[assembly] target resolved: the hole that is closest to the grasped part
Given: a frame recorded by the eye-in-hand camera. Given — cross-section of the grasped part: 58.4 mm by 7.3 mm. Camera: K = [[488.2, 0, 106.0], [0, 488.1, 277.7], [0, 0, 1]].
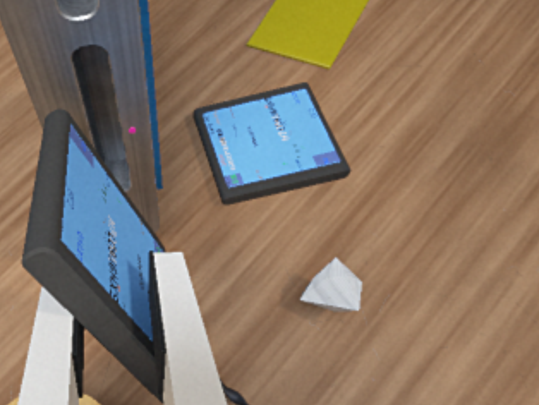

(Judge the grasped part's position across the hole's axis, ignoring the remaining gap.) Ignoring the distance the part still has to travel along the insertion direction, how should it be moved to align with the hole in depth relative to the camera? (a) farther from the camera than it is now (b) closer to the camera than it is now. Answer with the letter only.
b

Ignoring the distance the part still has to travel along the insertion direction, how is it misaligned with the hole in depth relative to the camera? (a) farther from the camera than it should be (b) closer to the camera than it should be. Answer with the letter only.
a

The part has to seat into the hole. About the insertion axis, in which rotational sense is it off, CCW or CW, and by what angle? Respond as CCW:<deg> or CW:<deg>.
CCW:23

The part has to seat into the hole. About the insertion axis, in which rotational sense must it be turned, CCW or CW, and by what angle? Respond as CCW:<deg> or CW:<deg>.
CW:23

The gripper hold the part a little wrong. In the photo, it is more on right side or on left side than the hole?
Right side

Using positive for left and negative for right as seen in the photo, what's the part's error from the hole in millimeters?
-0.8 mm

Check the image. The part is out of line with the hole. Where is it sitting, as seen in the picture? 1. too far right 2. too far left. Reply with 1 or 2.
1

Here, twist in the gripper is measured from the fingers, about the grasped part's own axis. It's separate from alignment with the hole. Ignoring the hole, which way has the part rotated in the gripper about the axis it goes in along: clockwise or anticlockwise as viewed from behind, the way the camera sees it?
anticlockwise

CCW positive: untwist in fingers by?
-30°

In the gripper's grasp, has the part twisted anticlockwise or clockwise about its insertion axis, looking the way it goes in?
Anticlockwise

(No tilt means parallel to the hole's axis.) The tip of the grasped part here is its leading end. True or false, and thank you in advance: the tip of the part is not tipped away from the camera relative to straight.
False
